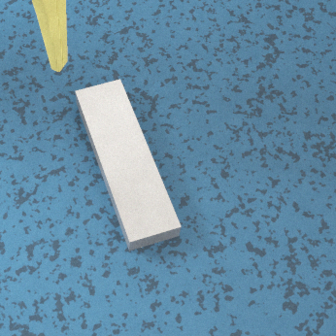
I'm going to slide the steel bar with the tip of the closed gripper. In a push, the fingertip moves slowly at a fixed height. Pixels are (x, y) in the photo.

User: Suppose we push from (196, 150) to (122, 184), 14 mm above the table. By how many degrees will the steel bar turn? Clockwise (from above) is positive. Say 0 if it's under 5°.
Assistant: 25
